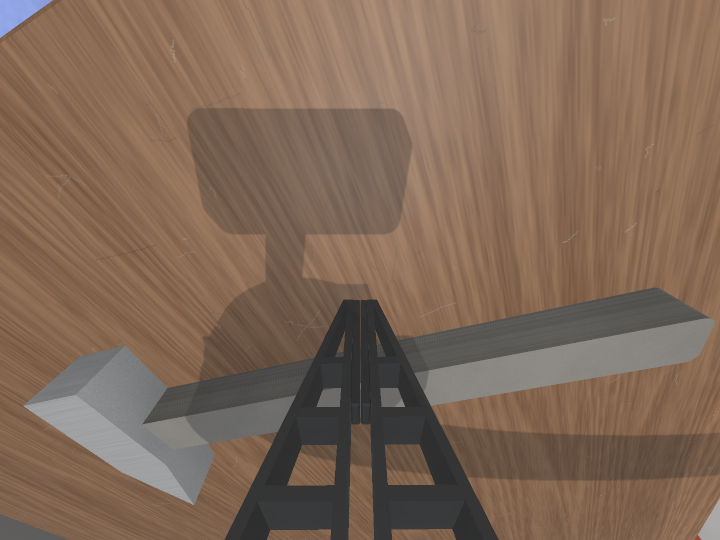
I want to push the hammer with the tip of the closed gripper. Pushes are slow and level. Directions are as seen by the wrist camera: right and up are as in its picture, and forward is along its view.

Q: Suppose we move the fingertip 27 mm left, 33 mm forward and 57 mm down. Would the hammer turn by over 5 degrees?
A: Yes
